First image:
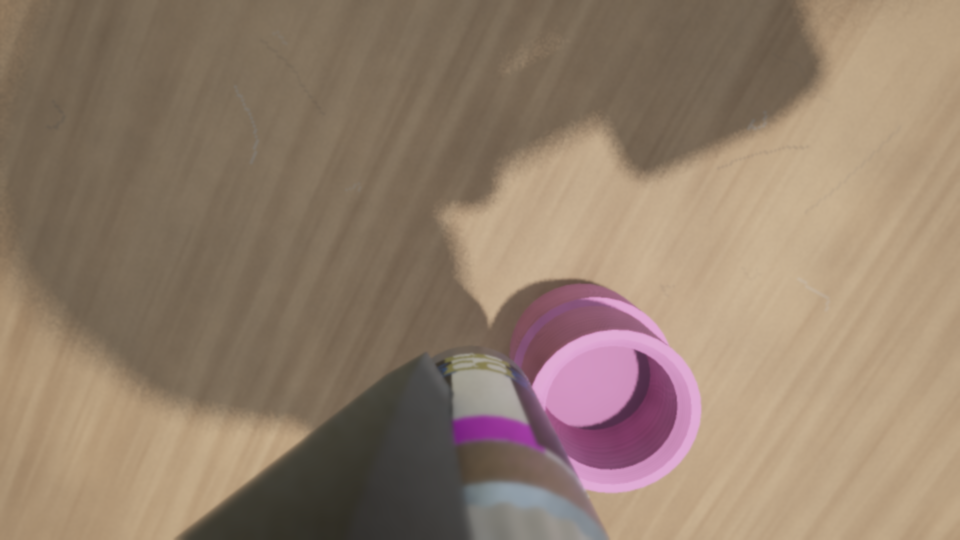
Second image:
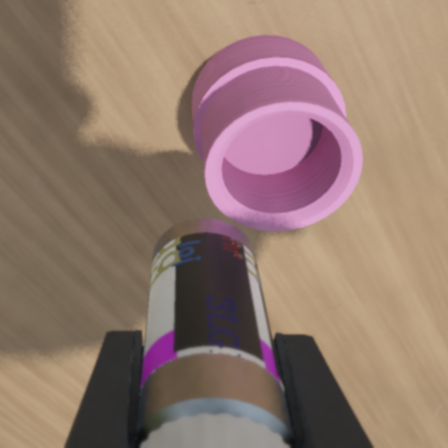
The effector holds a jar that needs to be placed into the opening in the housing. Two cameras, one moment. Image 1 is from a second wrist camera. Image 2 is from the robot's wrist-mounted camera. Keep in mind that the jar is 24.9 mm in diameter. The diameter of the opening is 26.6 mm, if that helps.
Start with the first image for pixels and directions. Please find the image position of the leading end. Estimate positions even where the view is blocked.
(469, 406)
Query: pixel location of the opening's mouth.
(613, 413)
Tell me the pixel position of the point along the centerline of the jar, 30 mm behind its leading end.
(478, 491)
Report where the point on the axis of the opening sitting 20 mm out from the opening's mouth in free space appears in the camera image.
(645, 470)
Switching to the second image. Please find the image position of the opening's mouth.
(282, 172)
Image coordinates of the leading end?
(203, 256)
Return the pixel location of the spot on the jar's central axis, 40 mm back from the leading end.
(210, 395)
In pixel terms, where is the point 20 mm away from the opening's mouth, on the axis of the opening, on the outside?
(301, 229)
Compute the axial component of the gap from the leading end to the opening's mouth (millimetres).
2.9 mm
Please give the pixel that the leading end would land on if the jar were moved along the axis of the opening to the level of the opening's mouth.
(202, 248)
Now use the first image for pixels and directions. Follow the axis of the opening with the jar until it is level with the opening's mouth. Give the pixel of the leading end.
(469, 400)
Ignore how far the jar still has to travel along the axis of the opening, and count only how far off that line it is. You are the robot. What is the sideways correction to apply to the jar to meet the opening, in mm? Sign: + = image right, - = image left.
+27.0 mm
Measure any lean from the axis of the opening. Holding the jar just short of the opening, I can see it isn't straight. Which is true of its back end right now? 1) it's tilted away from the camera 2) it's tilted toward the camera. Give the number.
2
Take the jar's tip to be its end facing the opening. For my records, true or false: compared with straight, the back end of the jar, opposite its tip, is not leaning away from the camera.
True
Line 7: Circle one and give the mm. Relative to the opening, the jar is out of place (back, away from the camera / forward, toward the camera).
Forward, toward the camera, 9.3 mm
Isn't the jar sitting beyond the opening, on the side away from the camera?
No
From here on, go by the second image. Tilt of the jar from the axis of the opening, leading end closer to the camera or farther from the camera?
farther
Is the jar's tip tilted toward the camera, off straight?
No.
